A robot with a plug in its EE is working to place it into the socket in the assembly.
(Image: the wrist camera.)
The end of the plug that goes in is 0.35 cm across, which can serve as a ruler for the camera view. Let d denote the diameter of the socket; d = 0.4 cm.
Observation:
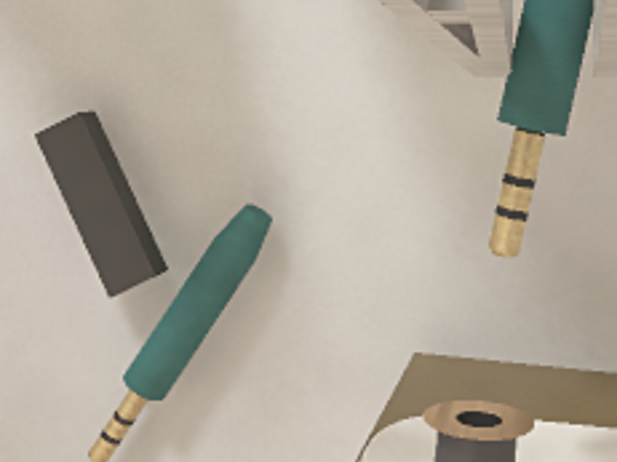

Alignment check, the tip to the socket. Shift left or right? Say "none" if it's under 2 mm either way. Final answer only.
none
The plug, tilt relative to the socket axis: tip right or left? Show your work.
Tip at (502, 255)
20 mm back along its center line: (543, 73)
If it were straight, that would be at (520, 70)
The difference has a component of 23.1 px right
At about 9.19 px/mm, that's 23.1 / 9.19 = 2.5 mm
Its tail end leans asin(2.5 / 20) = 7° that way, so its tip points left
Answer: left
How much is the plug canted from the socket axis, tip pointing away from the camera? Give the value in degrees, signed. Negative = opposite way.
0
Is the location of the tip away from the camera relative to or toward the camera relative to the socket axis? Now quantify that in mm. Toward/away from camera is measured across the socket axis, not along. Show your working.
Tip at (502, 255), socket at (478, 419)
Gap along the axis ≈ 9.7 mm
Pushed straight in, it lands at (493, 346)
Its miss has a component of 73.3 px away from the camera
Scale that way ≈ 3.16 px/mm
Offset = 73.3 / 3.16 = 23.2 mm
Answer: away, 23.2 mm
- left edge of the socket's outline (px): (455, 417)
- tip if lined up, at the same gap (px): (490, 303)
